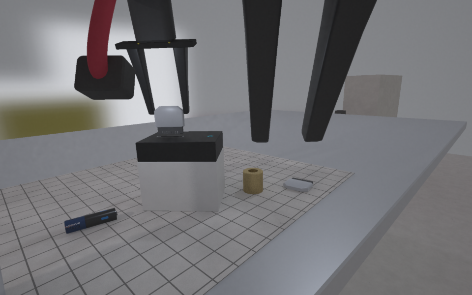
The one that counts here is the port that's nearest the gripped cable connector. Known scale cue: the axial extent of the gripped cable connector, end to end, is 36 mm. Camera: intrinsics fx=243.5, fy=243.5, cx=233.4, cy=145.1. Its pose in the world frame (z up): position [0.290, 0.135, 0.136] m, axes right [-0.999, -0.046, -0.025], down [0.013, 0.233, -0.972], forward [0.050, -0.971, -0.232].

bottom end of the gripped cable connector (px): (170, 133)
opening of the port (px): (170, 136)
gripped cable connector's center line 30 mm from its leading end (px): (168, 110)
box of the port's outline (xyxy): [156, 136, 183, 137]
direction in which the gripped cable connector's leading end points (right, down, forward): [0.02, 0.97, 0.23]
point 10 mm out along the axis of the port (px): (169, 129)
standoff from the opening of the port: 0.0031 m
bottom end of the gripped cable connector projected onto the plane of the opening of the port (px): (171, 135)
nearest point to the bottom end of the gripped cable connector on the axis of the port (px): (169, 134)
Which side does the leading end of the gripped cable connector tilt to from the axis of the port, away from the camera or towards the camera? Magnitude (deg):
0°
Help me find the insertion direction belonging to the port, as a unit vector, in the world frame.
[0.00, 0.00, -1.00]
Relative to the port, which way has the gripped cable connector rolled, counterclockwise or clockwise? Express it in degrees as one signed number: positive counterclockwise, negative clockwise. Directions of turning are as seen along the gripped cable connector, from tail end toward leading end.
2
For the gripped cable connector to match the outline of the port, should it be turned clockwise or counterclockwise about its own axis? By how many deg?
clockwise, 2°
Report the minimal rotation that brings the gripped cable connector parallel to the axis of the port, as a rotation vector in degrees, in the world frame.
[0, 0, 0]
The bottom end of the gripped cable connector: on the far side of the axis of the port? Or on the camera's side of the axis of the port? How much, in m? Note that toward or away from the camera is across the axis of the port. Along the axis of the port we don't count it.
Unclear from this view: probably between 0.0020 m to the camera's side and 0.0280 m to the far side. I'd look again from closer, or from another side.
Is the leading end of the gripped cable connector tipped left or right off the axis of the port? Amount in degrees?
0°
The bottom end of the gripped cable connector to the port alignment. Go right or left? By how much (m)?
left, 0.0014 m
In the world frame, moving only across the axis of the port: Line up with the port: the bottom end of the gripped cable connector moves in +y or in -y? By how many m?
Can't tell exactly from this view: somewhere between 0.0050 m -y and 0.0110 m +y. I'd look again from closer, or from another side.
